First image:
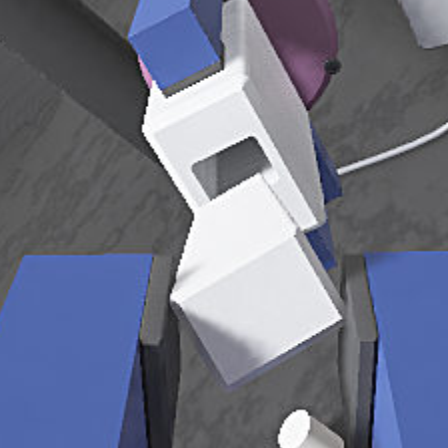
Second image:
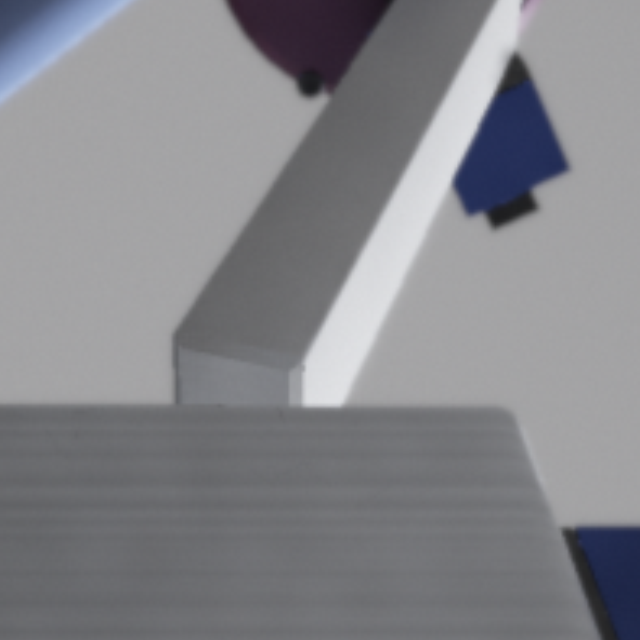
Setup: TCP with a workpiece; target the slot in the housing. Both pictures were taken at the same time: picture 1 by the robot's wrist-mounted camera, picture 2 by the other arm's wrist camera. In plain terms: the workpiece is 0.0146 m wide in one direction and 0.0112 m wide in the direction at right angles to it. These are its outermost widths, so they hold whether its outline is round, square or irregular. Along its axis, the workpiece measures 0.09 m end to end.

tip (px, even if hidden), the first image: (242, 215)
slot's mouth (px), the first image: (234, 173)
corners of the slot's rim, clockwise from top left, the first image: (188, 166), (254, 134), (280, 180), (216, 210)
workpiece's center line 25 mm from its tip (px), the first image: (245, 231)
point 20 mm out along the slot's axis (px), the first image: (234, 220)
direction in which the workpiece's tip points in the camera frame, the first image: [-0.06, -0.06, 1.00]
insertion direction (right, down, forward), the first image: [-0.04, -0.45, 0.89]
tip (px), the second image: (233, 420)
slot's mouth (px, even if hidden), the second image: (252, 542)
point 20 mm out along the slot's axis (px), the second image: (249, 413)
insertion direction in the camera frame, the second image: [0.02, 0.46, -0.89]
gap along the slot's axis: 17.0 mm
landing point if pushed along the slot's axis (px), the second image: (233, 532)
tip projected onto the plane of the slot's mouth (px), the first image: (241, 176)
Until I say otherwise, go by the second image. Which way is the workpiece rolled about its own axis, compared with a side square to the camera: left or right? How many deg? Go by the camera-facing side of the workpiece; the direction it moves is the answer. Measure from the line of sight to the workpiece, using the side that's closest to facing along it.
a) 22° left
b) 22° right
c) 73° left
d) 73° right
a
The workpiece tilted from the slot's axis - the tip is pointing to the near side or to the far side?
far side
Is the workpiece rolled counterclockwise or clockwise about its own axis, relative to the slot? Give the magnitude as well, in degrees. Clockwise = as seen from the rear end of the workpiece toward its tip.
2° counterclockwise
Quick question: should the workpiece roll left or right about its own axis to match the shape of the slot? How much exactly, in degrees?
2° left
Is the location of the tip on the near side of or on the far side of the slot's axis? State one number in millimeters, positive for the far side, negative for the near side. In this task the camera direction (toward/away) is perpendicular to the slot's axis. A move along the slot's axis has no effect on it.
-0.9
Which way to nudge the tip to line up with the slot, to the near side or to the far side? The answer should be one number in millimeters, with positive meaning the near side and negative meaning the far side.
-0.9
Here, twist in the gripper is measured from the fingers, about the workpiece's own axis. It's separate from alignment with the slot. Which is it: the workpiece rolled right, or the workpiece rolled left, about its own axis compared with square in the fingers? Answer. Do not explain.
right
